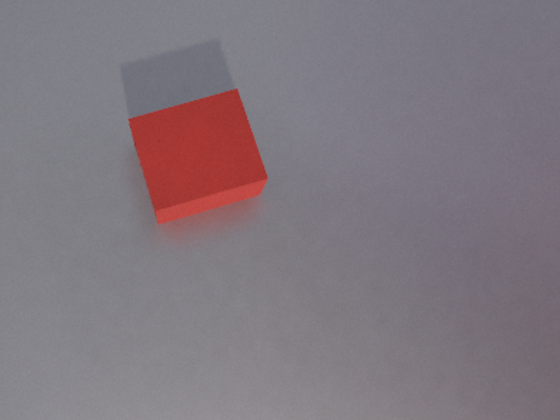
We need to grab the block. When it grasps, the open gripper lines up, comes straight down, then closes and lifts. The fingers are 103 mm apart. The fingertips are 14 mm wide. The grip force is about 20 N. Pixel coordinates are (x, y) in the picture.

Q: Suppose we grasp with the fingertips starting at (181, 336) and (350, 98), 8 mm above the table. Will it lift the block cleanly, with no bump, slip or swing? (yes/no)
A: no
